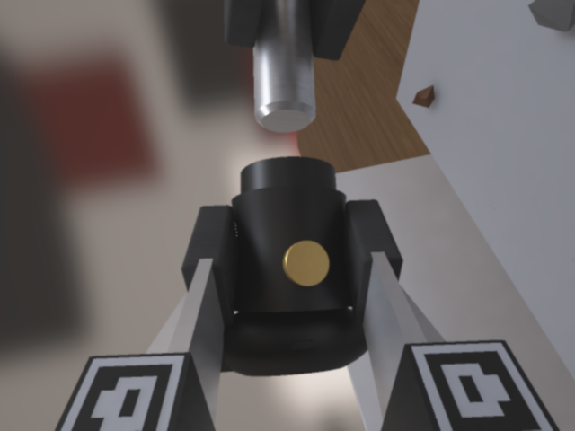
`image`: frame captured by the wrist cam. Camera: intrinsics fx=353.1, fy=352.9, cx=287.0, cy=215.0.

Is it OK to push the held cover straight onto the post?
Yes. It's lined up and straight, so guide it straight on.

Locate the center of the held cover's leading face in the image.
(287, 173)

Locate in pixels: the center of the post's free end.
(285, 121)

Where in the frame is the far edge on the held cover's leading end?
(288, 186)

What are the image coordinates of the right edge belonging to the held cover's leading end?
(334, 171)

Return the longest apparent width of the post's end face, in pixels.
49 px

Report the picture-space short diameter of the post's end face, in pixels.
23 px

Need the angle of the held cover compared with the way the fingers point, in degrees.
43°

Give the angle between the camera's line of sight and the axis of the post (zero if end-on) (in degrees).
63°

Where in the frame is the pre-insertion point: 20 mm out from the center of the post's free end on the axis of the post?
(287, 178)

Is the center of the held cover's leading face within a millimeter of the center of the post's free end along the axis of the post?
No

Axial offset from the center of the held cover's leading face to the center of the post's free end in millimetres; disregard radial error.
18.2 mm

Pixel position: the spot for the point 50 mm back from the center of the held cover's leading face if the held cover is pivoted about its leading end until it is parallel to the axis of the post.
(294, 333)

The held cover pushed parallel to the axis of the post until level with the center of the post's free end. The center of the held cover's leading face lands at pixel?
(285, 121)
